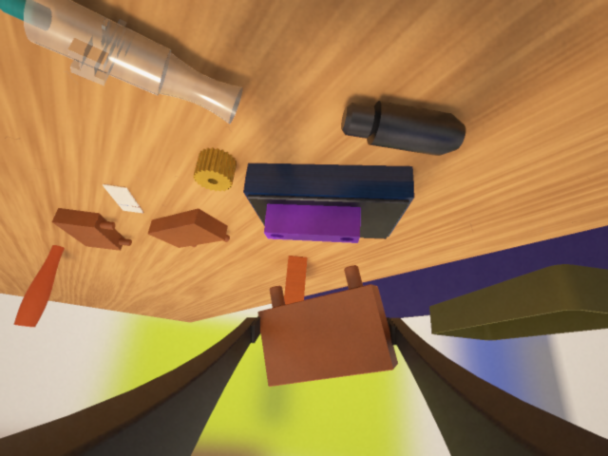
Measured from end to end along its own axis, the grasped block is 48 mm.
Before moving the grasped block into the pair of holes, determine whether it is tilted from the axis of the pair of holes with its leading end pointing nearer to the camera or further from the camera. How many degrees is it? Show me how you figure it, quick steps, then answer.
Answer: If it were straight, the grasped block would be seen about 81° from end-on
It's seen about 81° from end-on
Its back end leans 81 - 81 = 0°
Final answer: 0°

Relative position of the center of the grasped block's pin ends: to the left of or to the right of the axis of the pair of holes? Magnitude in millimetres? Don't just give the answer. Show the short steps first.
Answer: Leading end at (311, 277), pair of holes at (311, 237)
Gap along the axis ≈ 28.0 mm
Pushed straight in, it lands at (314, 226)
Its miss has a component of 2.2 px to the right
Scale that way ≈ 1.71 px/mm
Offset = 2.2 / 1.71 = 1.3 mm
Final answer: 1.3 mm right

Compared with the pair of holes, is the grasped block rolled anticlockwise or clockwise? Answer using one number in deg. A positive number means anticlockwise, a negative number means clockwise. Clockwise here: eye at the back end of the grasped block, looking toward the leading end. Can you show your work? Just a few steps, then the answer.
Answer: Across its leading end, its midline runs from (270, 288) to (357, 265)
Matched to the pair of holes, that would run from (264, 287) to (358, 267)
So it's rolled about 20° anticlockwise
Final answer: 20

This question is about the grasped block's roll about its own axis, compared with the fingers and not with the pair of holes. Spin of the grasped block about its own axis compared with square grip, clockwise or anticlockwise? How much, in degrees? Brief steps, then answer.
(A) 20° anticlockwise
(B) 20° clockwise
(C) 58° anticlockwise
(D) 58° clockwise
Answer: Across its leading end, its midline runs from (270, 288) to (357, 265)
Square in the fingers, that would run from (264, 287) to (358, 267)
So it's rolled about 20° anticlockwise
Final answer: A

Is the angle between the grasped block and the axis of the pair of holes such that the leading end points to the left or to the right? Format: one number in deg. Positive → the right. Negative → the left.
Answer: -15

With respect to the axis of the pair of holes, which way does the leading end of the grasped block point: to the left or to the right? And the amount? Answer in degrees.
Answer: 15° left

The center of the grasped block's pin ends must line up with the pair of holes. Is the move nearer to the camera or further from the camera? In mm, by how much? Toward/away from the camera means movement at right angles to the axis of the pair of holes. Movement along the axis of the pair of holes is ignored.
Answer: Can't tell exactly from this view: probably between 21.0 mm further and 31.0 mm further. A closer look or another angle would help.

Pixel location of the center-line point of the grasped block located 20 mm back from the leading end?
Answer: (319, 316)

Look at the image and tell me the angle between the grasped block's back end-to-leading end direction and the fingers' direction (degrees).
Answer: 72

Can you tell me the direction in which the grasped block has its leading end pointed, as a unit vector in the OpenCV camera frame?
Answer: [-0.18, -0.93, 0.31]

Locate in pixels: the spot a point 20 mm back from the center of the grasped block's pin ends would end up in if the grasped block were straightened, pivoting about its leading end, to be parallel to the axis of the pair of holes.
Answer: (308, 317)

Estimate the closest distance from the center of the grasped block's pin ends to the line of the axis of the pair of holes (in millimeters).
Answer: 23.2

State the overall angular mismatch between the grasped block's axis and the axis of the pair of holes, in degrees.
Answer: 15
